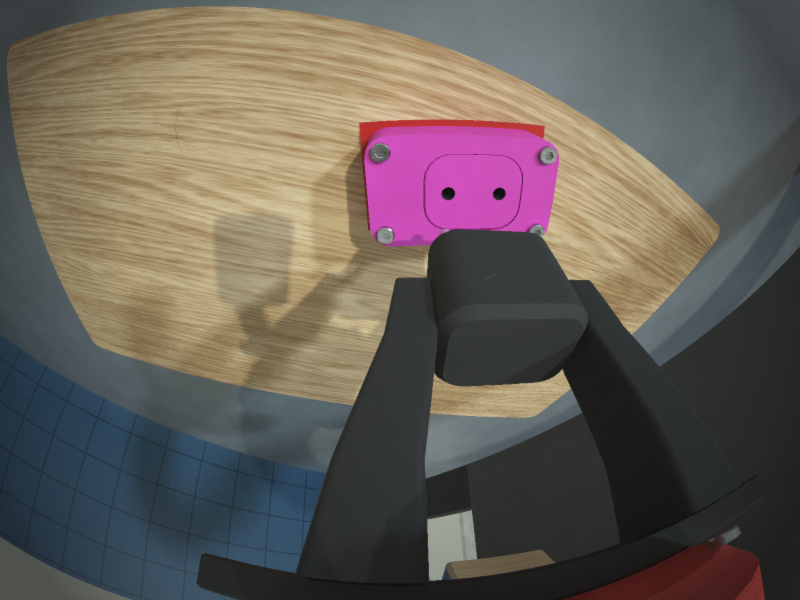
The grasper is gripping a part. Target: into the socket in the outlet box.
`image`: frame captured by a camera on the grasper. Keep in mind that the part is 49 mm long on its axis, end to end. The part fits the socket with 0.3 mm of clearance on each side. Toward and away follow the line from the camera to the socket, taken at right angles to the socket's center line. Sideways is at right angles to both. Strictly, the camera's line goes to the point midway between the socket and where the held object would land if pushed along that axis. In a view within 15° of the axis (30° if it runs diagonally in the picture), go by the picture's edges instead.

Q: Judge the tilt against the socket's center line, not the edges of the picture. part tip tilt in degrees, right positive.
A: 4
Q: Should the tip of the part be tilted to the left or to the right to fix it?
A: The tip should be tilted to the left.
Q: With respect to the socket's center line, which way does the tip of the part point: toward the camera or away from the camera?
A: Toward
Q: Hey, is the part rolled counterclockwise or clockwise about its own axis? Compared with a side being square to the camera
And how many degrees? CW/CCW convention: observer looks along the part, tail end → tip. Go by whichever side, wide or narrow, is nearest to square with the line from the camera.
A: Clockwise, 24°
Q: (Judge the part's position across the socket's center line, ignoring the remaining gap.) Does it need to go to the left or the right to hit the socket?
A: right
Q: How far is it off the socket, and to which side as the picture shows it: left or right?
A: 7 mm to the left
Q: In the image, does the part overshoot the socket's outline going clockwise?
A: Yes.
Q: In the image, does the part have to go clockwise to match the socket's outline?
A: No.
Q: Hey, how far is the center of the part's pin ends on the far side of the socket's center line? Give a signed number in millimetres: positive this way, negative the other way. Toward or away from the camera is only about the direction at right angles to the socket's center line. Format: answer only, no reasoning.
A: 5
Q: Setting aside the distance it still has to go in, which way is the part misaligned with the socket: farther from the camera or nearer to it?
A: Farther
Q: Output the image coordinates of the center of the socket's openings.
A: (474, 193)
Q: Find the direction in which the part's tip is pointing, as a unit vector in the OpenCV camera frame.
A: [0.00, -0.67, 0.74]
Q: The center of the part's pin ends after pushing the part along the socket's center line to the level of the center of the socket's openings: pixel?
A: (463, 213)
